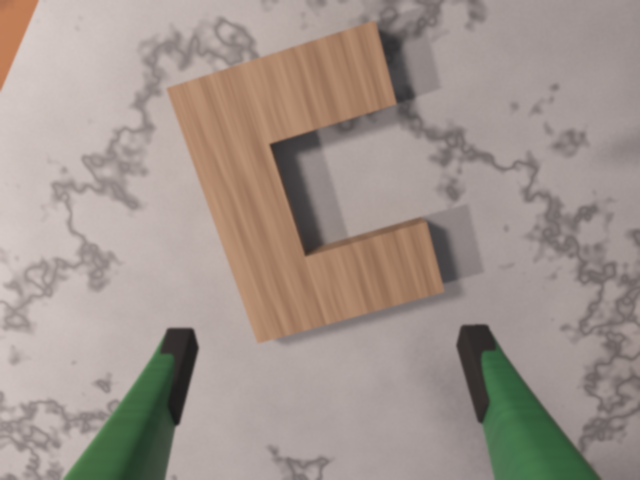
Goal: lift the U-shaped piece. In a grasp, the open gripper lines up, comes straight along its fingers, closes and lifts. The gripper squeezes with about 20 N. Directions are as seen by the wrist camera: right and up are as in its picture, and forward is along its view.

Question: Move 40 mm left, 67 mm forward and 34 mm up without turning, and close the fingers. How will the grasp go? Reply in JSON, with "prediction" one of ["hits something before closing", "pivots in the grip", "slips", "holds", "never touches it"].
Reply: {"prediction": "holds"}

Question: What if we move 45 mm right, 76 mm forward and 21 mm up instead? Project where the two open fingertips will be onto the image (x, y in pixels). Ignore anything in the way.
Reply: (356, 247) and (513, 244)

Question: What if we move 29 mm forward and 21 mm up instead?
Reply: (222, 249) and (429, 246)
